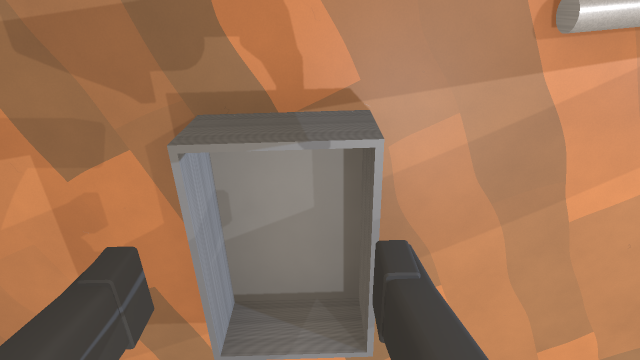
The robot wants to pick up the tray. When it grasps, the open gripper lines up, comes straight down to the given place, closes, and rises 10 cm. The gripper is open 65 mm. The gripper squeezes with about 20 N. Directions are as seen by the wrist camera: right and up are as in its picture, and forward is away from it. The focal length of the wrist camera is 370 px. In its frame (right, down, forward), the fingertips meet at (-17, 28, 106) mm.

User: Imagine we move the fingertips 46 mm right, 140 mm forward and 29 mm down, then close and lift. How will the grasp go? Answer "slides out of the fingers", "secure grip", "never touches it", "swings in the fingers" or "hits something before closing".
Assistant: secure grip

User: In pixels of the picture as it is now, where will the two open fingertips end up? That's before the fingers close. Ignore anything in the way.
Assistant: (314, 266) and (411, 263)

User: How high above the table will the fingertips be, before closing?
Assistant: 13 mm
